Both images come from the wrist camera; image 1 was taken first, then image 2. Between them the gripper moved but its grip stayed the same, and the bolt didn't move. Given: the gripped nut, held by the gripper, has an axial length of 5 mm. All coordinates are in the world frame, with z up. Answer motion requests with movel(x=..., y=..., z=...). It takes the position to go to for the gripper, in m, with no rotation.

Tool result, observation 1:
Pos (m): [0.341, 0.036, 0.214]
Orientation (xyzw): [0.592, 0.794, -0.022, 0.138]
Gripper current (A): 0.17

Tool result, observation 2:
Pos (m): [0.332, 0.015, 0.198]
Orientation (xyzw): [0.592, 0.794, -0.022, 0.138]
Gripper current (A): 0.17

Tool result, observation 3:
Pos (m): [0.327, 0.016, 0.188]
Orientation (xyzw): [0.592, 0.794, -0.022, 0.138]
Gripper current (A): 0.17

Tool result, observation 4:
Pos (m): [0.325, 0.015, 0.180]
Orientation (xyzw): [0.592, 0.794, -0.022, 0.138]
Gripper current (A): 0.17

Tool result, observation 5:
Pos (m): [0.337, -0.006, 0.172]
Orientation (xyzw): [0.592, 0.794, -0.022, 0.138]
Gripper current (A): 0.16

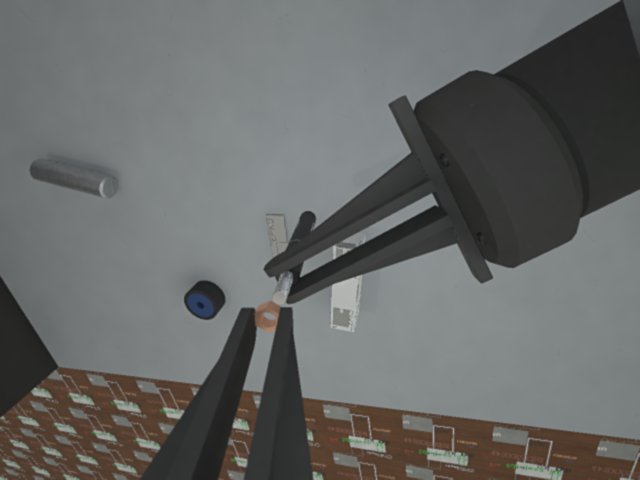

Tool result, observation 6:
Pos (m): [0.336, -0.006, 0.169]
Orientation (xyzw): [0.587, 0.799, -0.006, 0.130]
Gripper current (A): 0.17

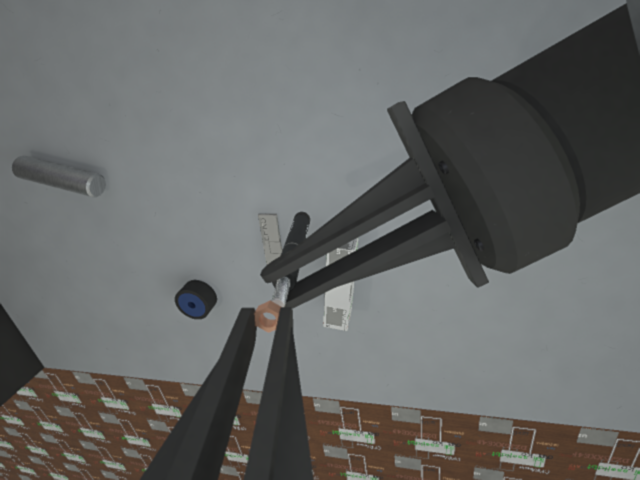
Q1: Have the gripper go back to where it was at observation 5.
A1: movel(x=0.337, y=-0.006, z=0.172)
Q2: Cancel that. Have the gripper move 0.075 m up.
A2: movel(x=0.336, y=-0.006, z=0.244)
